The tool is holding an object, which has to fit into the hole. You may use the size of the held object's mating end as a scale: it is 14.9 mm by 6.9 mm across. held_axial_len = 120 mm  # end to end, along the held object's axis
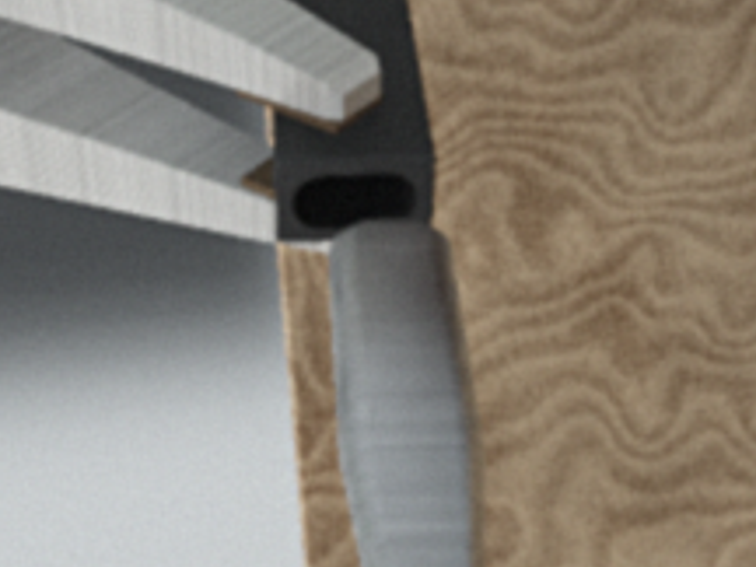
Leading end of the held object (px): (387, 233)
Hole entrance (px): (354, 201)
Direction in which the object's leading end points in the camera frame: [0.03, -0.72, 0.69]
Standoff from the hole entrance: 1.0 cm
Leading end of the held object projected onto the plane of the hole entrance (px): (382, 189)
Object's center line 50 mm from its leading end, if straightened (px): (424, 524)
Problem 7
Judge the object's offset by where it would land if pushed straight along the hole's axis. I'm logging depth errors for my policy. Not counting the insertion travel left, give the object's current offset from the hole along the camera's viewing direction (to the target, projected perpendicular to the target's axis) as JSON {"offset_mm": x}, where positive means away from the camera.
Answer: {"offset_mm": -1}
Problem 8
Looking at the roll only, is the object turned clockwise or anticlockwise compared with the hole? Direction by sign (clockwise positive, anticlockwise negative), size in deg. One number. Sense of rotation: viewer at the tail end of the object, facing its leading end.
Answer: 0.6
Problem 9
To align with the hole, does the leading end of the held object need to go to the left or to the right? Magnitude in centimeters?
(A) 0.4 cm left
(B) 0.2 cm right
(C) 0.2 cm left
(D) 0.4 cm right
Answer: A
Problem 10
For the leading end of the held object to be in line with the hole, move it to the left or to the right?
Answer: Left
